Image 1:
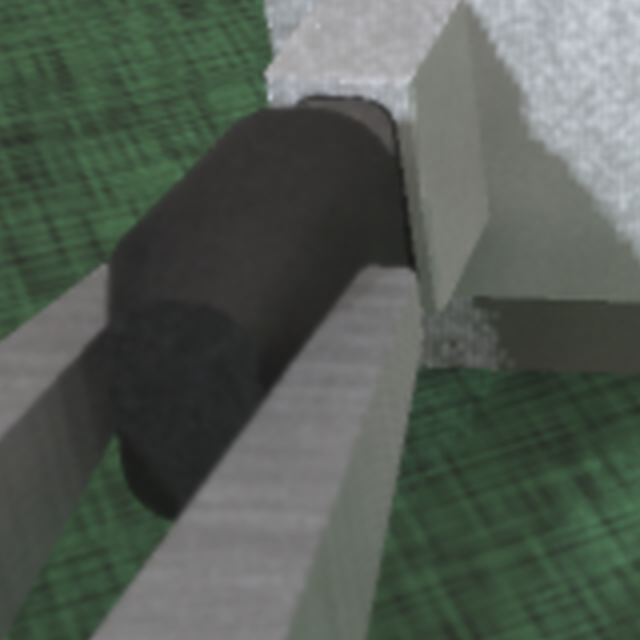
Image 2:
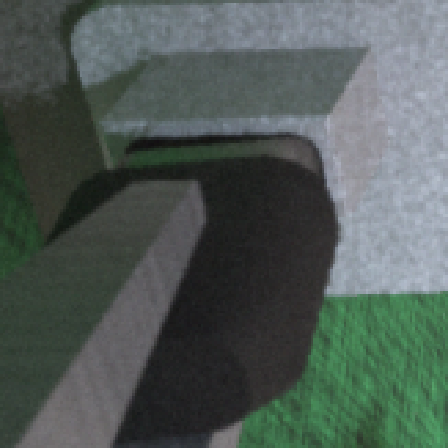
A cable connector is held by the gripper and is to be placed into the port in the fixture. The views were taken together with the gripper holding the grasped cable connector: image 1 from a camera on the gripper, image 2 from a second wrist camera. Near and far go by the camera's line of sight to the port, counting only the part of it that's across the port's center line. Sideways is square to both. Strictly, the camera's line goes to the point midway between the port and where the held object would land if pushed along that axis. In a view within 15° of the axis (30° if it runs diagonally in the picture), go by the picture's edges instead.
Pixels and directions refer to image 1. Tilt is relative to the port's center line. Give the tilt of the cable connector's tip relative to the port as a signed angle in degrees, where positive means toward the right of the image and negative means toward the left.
+3°
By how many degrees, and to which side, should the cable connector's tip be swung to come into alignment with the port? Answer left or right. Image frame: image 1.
3 degrees, left
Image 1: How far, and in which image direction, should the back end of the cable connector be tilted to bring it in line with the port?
3° to the right
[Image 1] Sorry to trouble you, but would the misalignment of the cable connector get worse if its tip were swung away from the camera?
Yes
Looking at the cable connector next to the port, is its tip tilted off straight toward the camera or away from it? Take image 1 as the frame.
Its tip is tilted off away from the camera.
